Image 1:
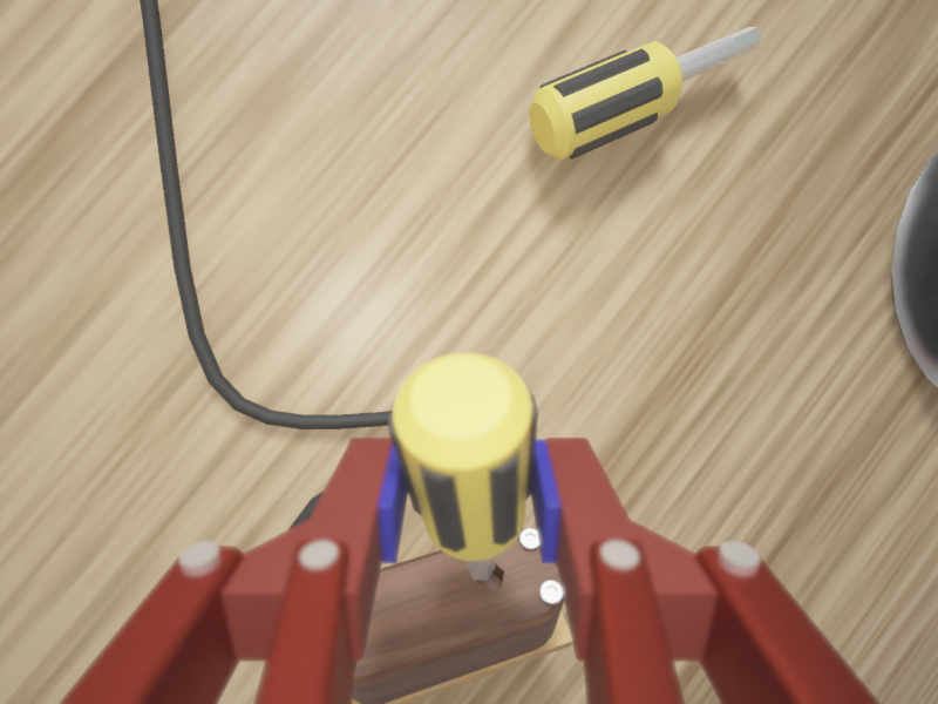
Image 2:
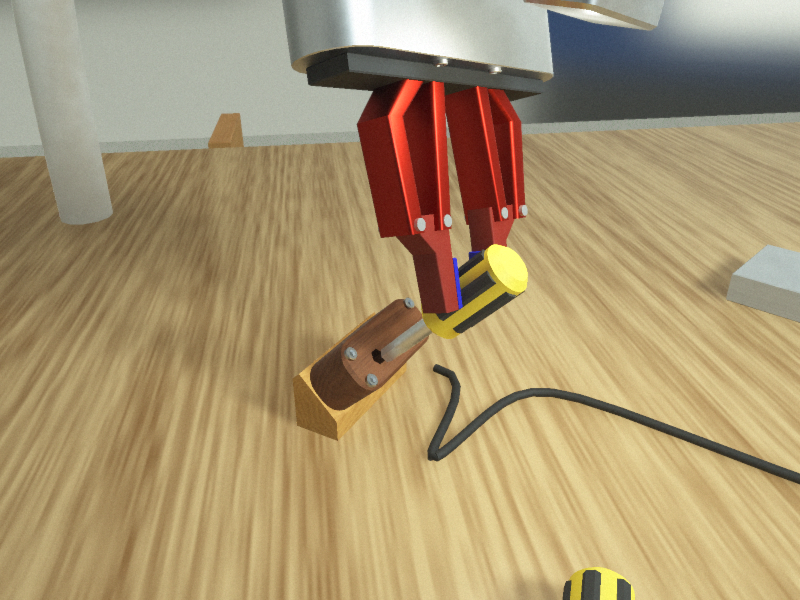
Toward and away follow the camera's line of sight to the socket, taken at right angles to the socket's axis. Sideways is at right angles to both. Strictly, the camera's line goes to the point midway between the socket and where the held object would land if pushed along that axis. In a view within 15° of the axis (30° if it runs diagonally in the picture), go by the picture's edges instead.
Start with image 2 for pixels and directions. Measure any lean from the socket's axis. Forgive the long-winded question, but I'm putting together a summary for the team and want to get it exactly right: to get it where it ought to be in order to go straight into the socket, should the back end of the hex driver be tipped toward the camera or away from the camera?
Toward
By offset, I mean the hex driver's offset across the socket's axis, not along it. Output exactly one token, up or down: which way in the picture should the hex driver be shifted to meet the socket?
up
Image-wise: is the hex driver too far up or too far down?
Too far down
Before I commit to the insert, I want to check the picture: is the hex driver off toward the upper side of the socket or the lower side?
It's off toward the lower side in the picture.
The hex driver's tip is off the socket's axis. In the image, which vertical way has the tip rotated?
Down
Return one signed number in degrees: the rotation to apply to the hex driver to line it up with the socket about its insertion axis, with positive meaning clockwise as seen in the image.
-17
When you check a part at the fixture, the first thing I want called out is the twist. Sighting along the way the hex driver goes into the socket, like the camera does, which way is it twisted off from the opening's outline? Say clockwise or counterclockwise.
clockwise
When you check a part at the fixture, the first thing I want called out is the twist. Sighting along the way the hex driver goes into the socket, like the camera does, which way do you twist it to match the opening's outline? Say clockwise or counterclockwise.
counterclockwise
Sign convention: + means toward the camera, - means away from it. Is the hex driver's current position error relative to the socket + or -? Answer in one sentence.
The error is -.
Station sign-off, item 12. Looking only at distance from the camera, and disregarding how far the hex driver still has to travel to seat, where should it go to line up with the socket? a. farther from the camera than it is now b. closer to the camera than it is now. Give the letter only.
b
